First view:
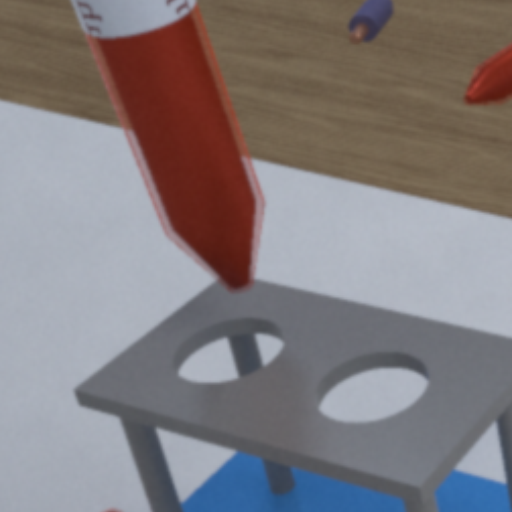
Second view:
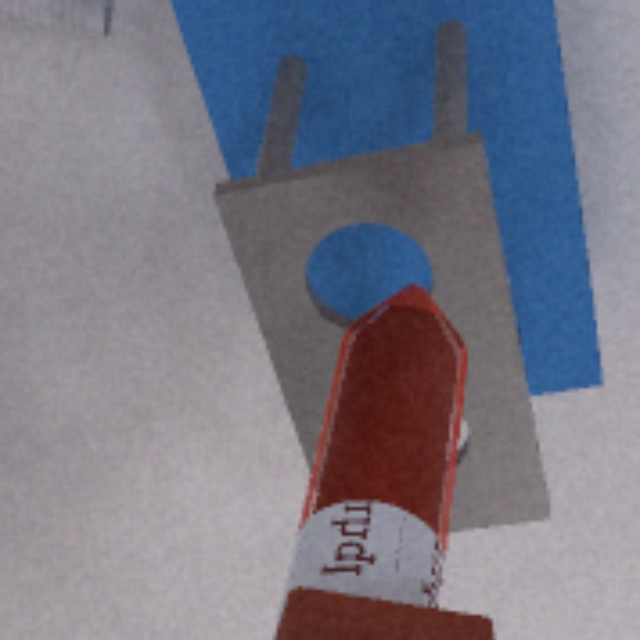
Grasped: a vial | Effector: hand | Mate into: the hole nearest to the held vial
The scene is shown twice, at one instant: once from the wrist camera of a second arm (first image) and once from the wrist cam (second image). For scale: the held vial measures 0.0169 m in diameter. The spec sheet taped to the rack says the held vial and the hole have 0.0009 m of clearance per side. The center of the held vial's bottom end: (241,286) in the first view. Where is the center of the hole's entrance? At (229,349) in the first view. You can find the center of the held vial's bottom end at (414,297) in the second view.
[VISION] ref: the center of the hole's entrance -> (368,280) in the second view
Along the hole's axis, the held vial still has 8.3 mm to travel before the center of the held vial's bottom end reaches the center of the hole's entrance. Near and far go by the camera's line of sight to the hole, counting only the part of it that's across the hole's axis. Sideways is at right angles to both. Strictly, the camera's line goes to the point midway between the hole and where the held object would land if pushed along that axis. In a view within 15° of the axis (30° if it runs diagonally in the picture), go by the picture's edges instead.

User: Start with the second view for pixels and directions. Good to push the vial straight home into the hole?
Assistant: No. Tilt the vial's tail end 4 degrees right, pivoting on its tip. Shift the vial 7 mm left and 3 mm away from the camera. Then guide it straight in.
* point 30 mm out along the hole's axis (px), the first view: (187,203)
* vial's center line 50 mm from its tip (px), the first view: (147,33)
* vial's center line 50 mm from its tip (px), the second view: (372,538)
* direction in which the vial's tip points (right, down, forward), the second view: [0.13, -0.70, 0.70]
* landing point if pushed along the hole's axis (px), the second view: (415,264)
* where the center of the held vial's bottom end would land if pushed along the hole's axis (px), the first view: (251,324)
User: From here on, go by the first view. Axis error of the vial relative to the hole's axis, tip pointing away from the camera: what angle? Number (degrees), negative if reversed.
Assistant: 0
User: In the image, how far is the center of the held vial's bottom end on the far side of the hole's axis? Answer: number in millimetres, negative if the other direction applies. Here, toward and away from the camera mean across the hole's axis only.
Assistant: +6
